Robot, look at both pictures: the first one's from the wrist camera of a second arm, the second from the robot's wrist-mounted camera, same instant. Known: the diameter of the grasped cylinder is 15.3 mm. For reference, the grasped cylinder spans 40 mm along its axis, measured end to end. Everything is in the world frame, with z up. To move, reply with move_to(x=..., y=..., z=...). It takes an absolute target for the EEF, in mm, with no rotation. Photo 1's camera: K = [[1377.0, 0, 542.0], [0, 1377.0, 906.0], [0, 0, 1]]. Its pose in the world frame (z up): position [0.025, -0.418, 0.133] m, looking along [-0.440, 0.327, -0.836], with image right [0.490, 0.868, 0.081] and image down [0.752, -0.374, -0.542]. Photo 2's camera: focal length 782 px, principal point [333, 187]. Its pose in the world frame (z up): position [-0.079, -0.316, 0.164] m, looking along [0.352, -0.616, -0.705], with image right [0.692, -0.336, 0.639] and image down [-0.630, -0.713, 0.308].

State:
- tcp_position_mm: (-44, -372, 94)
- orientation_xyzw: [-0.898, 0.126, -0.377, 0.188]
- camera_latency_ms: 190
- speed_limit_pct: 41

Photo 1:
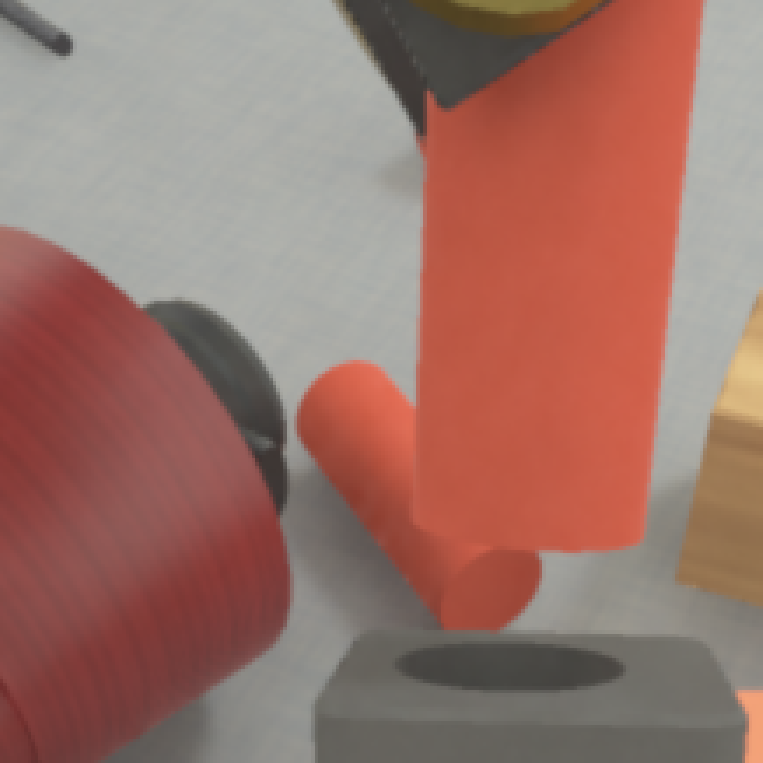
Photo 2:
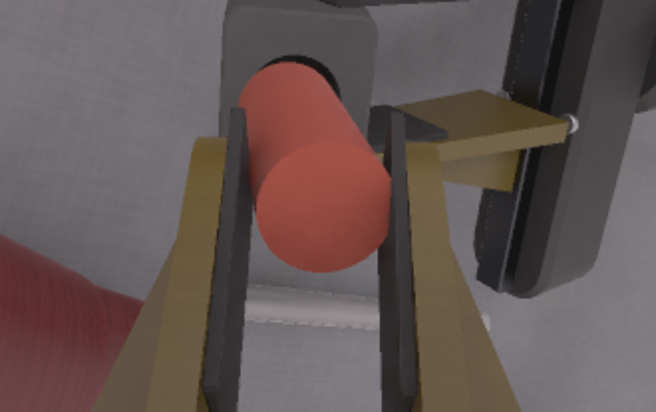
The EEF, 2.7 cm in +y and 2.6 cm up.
move_to(x=-44, y=-345, z=120)

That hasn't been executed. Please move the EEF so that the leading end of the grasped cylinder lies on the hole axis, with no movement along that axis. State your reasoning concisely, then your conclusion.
Now at (-44, -372, 94)
Move by (1, -1, 1)
x: -44 + 1 = -43
y: -372 - 1 = -373
z: 94 + 1 = 95
Answer: move_to(x=-43, y=-373, z=95)

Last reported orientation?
[-0.898, 0.126, -0.377, 0.188]
